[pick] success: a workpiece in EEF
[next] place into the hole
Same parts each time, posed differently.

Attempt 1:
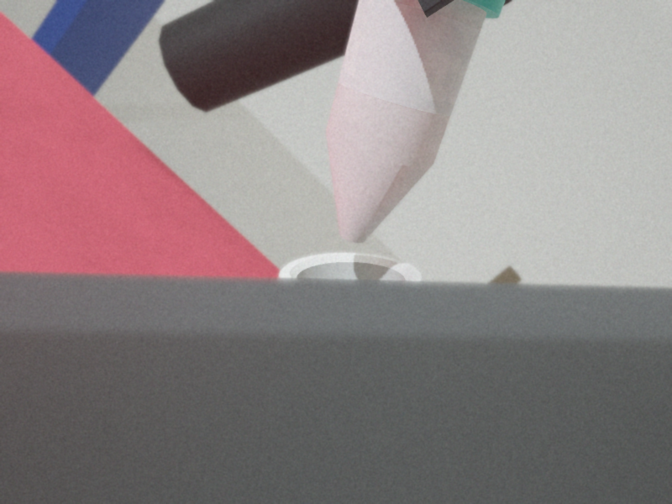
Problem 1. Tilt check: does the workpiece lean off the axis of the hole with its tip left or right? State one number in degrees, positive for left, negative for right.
14.6
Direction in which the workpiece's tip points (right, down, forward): [-0.26, 0.88, 0.39]
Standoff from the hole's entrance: 7.7 mm

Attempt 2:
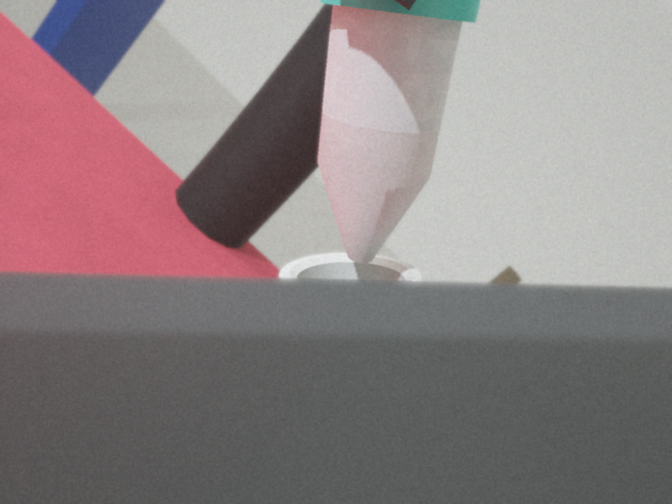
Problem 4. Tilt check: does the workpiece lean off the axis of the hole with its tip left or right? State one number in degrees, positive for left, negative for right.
6.1
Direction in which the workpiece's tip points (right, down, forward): [-0.12, 0.89, 0.45]
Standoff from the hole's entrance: 3.1 mm

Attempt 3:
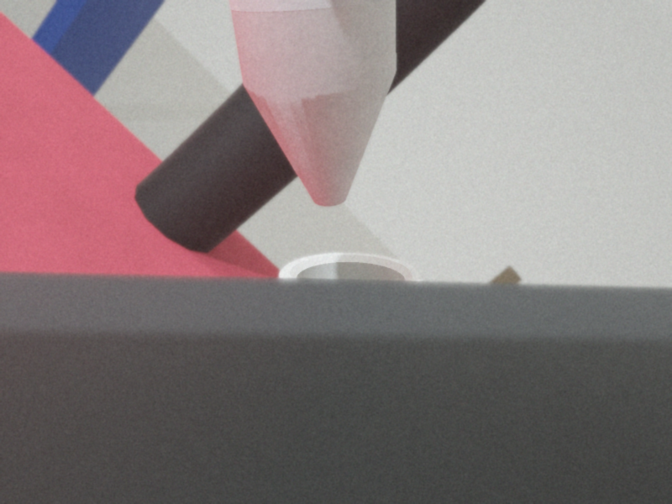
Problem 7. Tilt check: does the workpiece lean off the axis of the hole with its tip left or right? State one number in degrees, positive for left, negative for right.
-4.6
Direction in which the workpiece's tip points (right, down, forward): [0.07, 0.85, 0.52]
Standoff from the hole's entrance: 21.3 mm

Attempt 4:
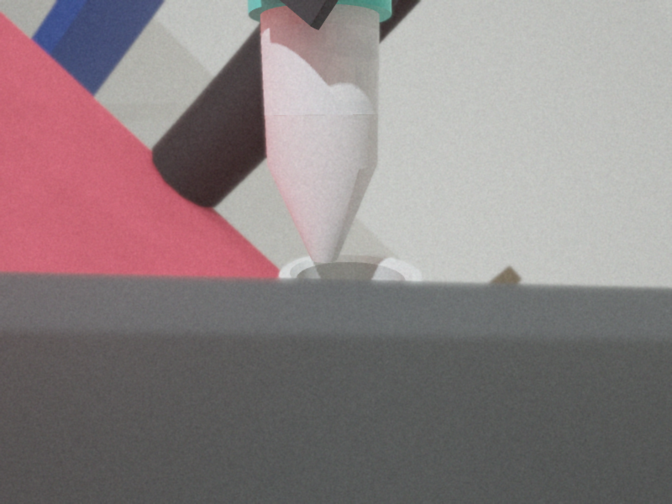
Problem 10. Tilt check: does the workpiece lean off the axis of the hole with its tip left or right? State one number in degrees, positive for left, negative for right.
-1.4
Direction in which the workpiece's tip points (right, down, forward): [0.01, 0.96, 0.27]
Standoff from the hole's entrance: 2.6 mm

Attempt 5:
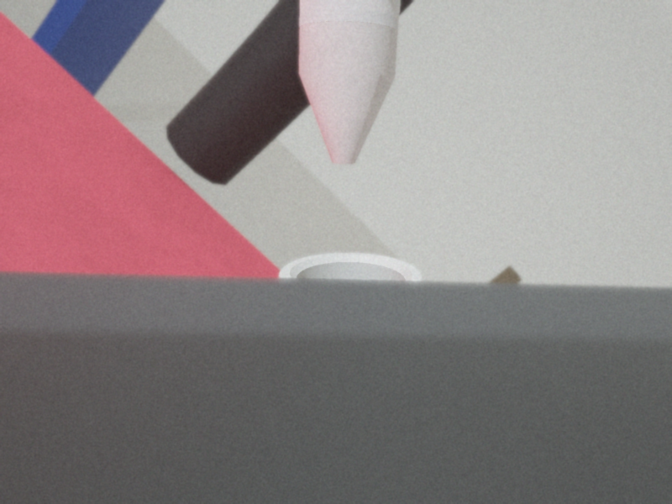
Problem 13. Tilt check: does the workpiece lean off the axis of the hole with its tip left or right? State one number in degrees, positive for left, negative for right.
1.3
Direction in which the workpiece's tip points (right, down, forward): [-0.04, 0.96, 0.26]
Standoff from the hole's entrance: 23.3 mm

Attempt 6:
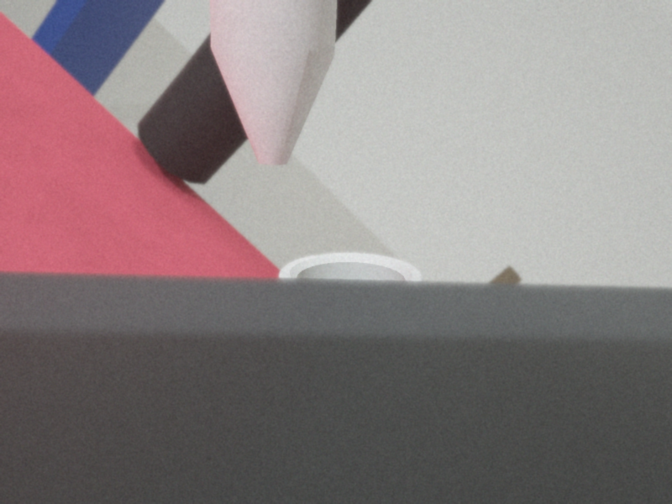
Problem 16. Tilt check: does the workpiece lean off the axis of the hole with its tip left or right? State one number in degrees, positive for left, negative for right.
1.8
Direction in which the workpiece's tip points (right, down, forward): [-0.05, 0.96, 0.29]
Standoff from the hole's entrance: 26.0 mm
